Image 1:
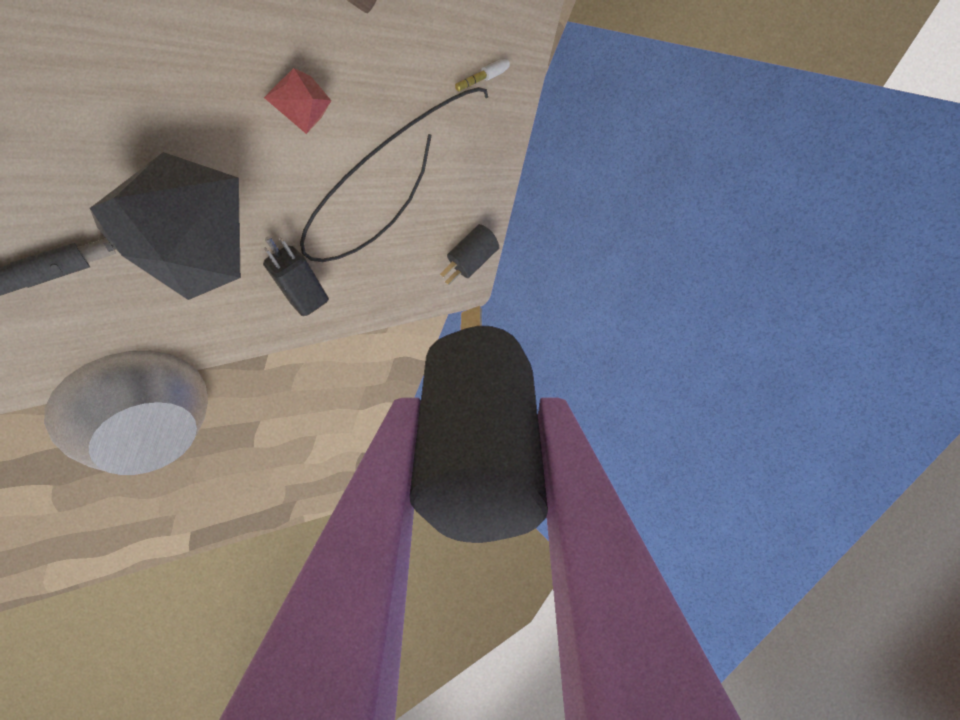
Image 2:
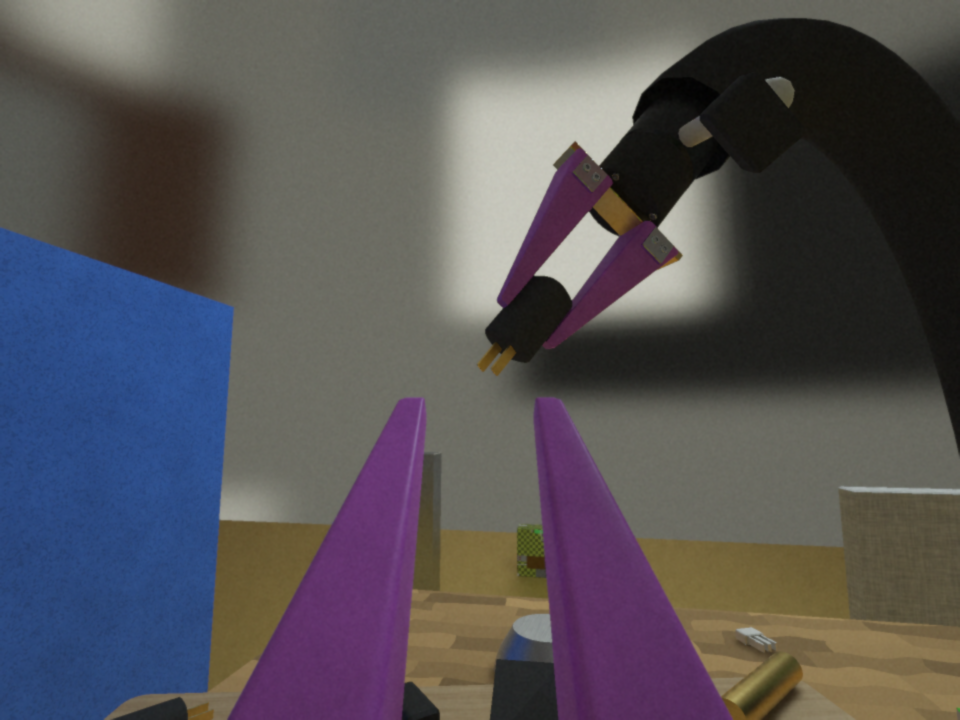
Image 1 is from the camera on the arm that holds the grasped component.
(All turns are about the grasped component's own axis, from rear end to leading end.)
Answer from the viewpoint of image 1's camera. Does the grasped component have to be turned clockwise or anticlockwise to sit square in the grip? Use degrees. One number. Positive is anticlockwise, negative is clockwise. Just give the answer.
-25
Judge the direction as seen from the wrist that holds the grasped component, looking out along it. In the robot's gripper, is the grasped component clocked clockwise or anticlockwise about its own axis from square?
anticlockwise
